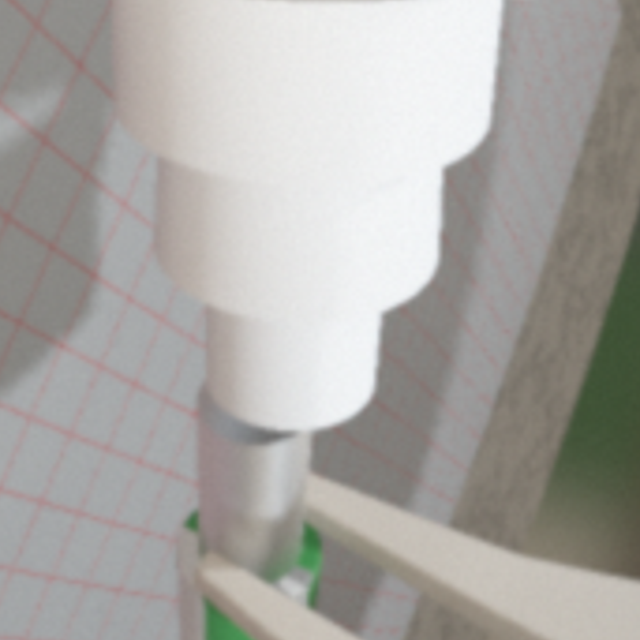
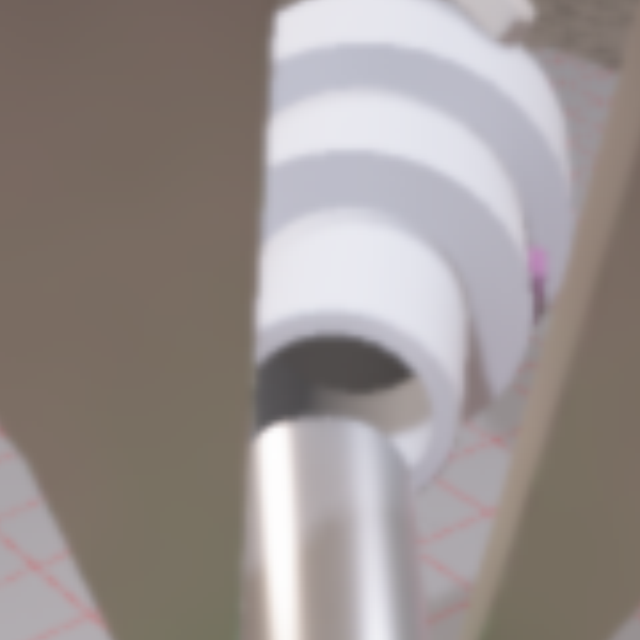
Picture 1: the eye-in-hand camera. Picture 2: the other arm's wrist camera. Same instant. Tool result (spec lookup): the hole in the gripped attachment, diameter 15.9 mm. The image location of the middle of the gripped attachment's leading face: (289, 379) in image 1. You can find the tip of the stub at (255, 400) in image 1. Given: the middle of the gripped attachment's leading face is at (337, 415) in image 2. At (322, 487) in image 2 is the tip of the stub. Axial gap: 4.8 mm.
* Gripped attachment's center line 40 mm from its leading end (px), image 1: (303, 71)
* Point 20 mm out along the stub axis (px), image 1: (260, 281)
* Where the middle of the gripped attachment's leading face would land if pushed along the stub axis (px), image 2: (340, 451)
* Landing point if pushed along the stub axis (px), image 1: (287, 405)
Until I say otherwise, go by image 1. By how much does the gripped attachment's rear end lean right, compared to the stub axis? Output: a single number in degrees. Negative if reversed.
-1
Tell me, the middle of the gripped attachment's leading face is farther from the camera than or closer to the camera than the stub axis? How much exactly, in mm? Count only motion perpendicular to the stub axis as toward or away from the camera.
Closer, 0.6 mm
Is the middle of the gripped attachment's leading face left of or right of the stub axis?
Right
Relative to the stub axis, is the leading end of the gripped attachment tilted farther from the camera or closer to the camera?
Closer
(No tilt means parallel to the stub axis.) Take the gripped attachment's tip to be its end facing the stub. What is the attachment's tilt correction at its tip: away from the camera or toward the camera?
The tip needs 9° away from the camera.
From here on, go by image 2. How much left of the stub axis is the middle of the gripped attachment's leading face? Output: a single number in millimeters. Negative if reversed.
-1.6
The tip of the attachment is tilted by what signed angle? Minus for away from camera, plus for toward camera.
+6°
